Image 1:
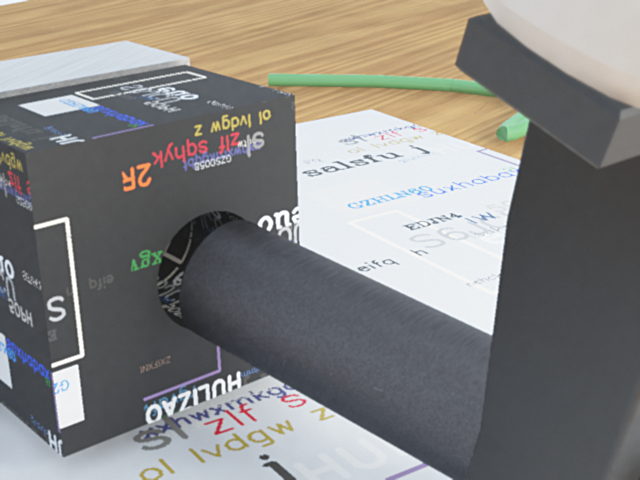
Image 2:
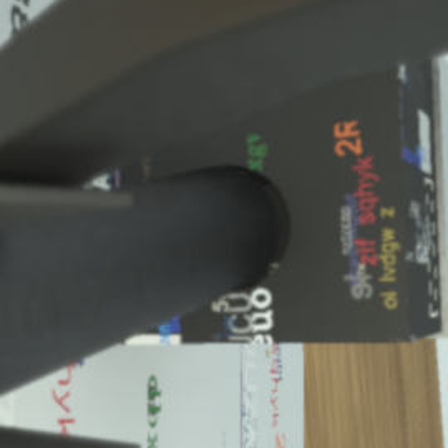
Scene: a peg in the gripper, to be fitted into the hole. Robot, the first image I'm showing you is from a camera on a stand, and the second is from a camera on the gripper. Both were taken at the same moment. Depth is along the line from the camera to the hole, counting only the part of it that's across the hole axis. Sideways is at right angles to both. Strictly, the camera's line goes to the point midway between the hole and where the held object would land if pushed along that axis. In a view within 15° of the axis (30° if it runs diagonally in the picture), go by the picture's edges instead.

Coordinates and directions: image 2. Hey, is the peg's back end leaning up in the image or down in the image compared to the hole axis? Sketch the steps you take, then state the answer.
Leading end at (221, 228)
50 mm back along its center line: (87, 273)
If it were straight, that would be at (122, 216)
The difference has a component of 60.9 px down in the image
At about 5.91 px/mm, that's 60.9 / 5.91 = 10.3 mm
Its back end leans asin(10.3 / 50) = 12° that way, so its leading end points up in the image
Final answer: down
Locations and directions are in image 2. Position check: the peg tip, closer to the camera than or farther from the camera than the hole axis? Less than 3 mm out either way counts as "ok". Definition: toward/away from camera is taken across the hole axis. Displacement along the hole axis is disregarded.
ok
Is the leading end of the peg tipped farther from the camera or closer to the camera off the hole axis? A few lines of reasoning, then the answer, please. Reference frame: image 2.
Leading end at (221, 228)
50 mm back along its center line: (87, 273)
If it were straight, that would be at (122, 216)
The difference has a component of 29.8 px farther from the camera
At about 5.42 px/mm, that's 29.8 / 5.42 = 5.5 mm
Its back end leans asin(5.5 / 50) = 6° that way, so its leading end points closer to the camera
Final answer: closer
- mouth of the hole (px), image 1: (211, 271)
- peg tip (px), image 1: (218, 274)
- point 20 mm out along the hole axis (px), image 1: (266, 299)
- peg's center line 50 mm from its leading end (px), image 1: (407, 372)
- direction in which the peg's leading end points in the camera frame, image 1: [-0.76, -0.35, 0.55]
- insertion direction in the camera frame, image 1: [-0.63, -0.27, 0.73]
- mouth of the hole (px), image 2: (225, 228)
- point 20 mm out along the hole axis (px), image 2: (191, 224)
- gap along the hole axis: 2.8 mm
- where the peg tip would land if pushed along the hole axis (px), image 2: (225, 228)
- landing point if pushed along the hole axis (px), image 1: (211, 271)
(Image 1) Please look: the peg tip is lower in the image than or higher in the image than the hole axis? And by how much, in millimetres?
0.0 mm
